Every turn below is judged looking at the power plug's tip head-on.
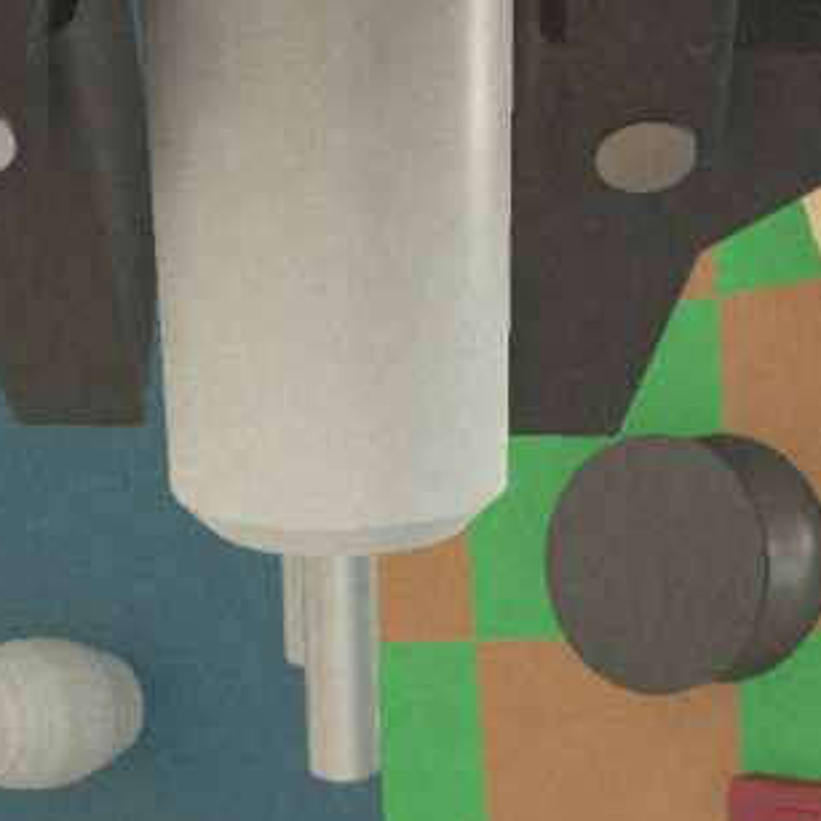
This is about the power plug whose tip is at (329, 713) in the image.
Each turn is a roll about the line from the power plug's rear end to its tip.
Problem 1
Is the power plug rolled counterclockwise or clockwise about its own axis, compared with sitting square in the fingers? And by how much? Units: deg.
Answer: 7° clockwise
